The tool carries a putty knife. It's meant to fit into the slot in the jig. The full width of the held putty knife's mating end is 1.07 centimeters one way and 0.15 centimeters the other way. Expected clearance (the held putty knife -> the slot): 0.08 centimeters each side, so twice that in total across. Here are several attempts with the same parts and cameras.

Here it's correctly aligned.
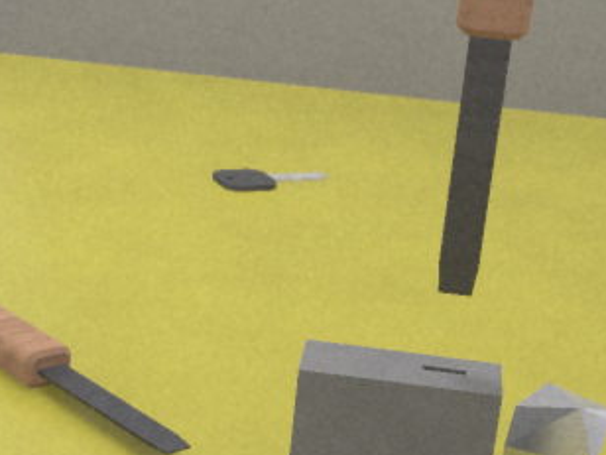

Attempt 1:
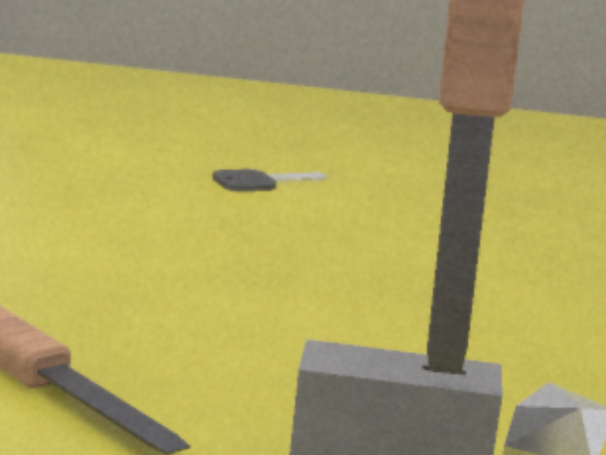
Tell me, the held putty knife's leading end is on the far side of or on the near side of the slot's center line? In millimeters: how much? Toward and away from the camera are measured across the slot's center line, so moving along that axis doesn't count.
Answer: 10.6 mm to the near side
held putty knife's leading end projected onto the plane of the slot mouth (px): (442, 385)

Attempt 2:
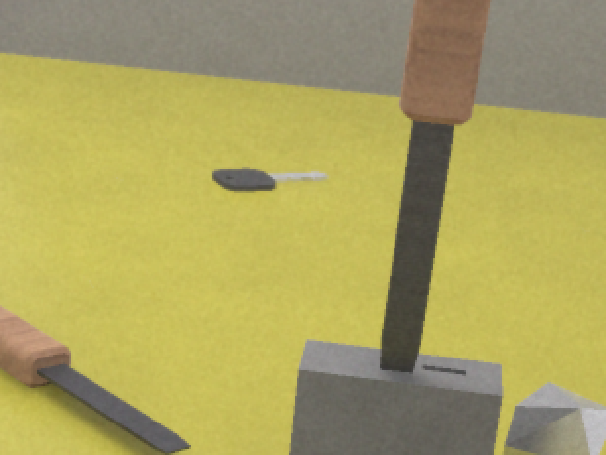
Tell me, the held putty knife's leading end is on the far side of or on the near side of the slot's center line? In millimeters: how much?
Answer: 6.3 mm to the near side
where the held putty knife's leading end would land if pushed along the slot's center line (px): (396, 372)

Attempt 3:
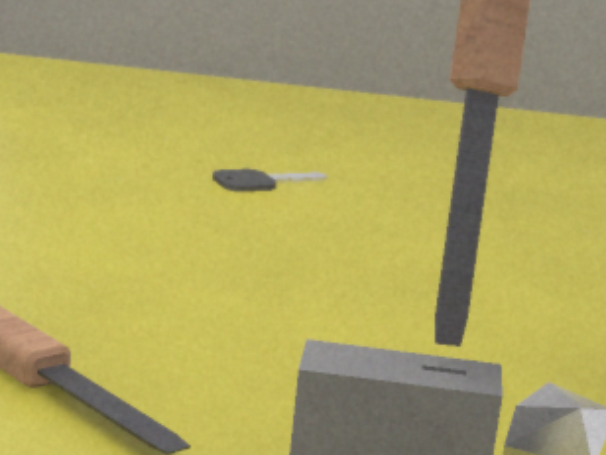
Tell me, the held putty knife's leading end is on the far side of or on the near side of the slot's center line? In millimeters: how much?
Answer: 5.6 mm to the far side
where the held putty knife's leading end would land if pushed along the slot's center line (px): (445, 362)

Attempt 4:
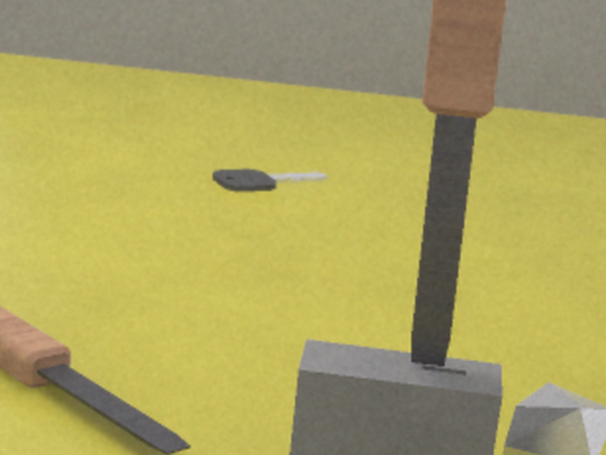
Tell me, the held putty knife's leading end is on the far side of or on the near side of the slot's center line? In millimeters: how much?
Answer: 1.4 mm to the far side
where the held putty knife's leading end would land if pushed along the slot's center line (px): (427, 365)

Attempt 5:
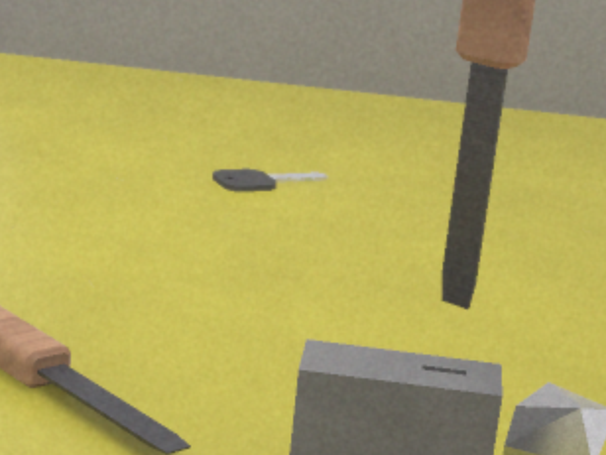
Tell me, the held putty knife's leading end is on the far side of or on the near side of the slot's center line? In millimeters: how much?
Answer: 23.8 mm to the far side
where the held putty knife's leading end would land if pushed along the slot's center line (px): (450, 339)

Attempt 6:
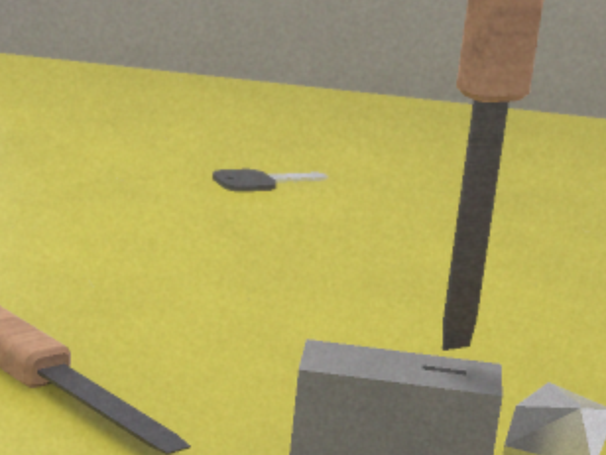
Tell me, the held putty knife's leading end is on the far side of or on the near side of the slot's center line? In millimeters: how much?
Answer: 2.2 mm to the far side
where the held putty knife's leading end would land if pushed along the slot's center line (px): (453, 368)

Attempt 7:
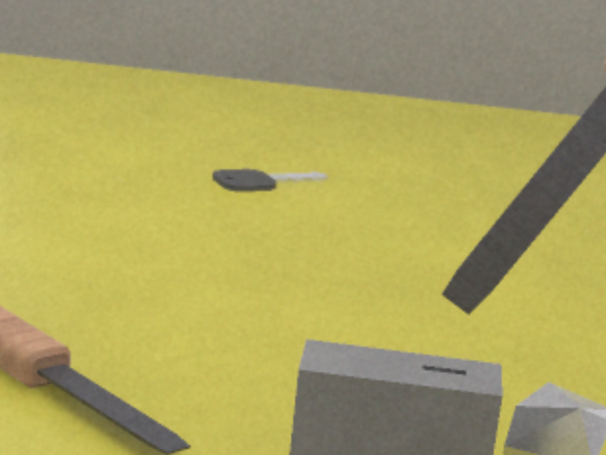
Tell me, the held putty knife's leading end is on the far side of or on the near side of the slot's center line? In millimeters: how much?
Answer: 9.9 mm to the near side
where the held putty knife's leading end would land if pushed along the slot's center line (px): (443, 384)
